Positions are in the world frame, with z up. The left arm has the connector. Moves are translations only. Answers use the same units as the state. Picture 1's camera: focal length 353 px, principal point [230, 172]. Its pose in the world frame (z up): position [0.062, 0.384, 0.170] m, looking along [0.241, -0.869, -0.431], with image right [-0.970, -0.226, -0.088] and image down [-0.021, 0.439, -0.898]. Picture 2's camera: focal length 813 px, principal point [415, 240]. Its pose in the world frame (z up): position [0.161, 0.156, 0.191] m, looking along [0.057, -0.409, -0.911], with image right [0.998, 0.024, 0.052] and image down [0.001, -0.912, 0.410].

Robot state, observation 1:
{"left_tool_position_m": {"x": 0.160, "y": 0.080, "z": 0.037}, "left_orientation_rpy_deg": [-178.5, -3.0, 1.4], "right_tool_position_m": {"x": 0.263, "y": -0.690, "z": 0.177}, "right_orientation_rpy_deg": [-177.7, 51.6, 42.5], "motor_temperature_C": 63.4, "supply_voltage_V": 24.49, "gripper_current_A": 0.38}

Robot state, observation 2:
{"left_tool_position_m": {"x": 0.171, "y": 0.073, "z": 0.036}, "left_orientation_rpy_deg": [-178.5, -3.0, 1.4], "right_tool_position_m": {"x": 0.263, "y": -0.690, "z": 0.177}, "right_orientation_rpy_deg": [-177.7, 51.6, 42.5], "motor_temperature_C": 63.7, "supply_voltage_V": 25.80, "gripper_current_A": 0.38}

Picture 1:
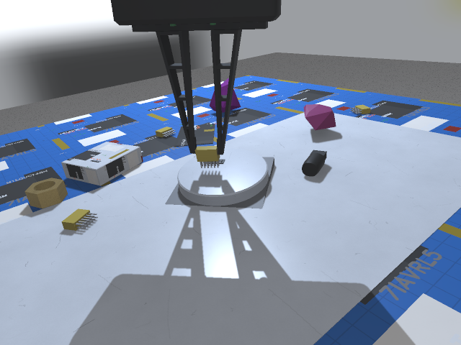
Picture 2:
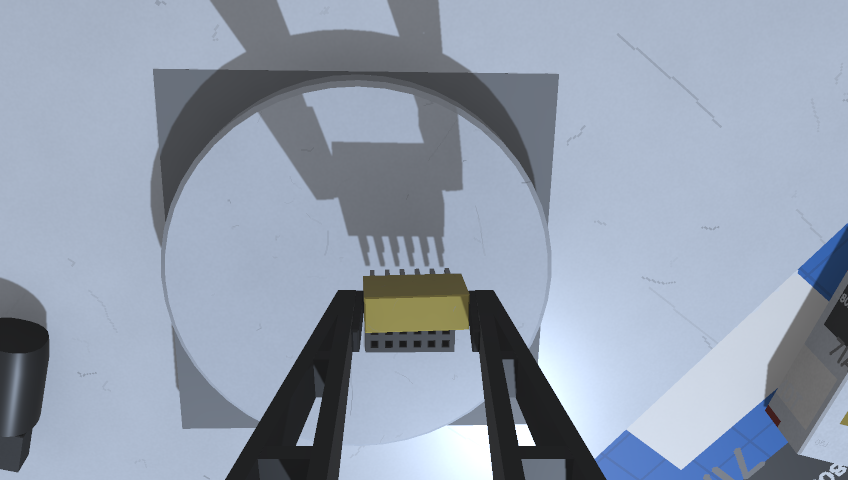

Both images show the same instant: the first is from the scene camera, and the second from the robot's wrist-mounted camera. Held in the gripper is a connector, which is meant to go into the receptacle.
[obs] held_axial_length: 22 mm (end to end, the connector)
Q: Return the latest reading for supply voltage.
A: 25.80 V
